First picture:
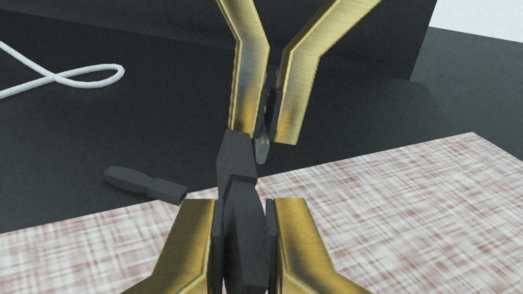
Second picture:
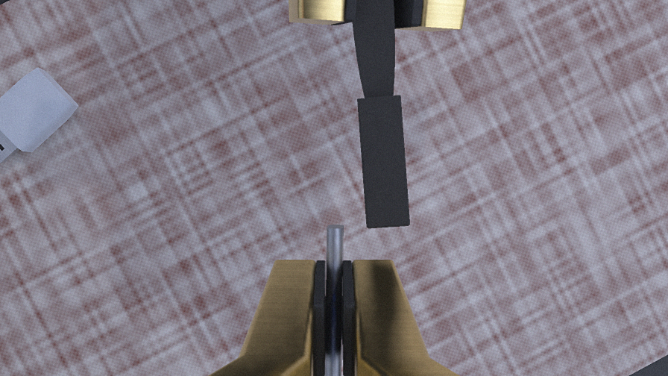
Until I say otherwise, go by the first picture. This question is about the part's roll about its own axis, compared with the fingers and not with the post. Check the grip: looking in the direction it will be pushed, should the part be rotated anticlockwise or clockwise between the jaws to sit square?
It should be rotated anticlockwise between the jaws.
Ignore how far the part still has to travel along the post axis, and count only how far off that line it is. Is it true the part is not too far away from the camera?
Yes
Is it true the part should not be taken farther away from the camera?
No
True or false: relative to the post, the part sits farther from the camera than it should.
False
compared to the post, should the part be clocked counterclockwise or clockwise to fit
counterclockwise
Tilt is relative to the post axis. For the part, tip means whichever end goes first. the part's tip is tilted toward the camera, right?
yes
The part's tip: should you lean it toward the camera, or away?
away
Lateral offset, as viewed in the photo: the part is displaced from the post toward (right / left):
Left
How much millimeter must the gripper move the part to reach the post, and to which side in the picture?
9.3 mm to the right
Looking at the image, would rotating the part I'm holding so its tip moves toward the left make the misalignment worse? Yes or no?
Yes
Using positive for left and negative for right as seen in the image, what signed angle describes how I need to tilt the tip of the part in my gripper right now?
-5°
